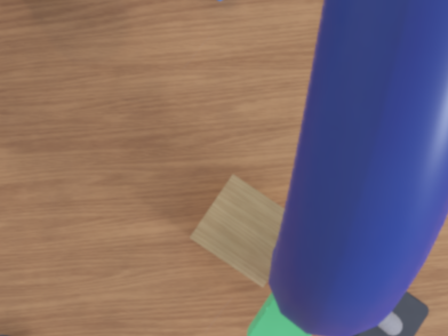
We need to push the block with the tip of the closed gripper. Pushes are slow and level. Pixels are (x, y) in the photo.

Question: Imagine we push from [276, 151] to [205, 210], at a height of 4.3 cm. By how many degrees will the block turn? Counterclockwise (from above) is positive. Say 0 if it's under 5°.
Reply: 43
